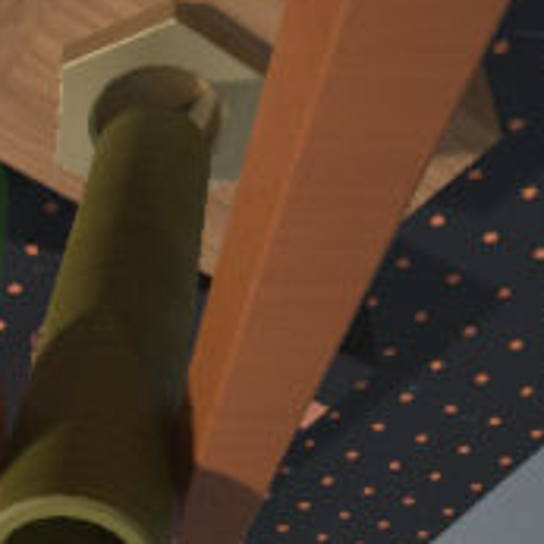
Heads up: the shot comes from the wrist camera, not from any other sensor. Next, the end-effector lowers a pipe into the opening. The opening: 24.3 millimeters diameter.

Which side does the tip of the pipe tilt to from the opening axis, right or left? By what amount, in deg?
right, 5.0°

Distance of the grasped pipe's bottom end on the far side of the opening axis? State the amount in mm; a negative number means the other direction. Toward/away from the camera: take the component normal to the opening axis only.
0.0

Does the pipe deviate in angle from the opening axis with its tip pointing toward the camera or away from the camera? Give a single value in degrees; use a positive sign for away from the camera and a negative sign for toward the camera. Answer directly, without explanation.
14.9

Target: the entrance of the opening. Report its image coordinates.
[158, 125]

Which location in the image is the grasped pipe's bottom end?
[152, 162]

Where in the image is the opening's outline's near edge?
[157, 69]

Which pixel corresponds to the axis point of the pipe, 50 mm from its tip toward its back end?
[124, 300]

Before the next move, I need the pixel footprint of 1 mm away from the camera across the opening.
4.4

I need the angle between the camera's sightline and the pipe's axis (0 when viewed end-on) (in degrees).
24.5°

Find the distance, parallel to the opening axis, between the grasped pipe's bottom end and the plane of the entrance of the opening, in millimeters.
10.7 mm

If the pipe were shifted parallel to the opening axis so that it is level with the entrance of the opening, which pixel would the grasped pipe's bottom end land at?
[152, 125]
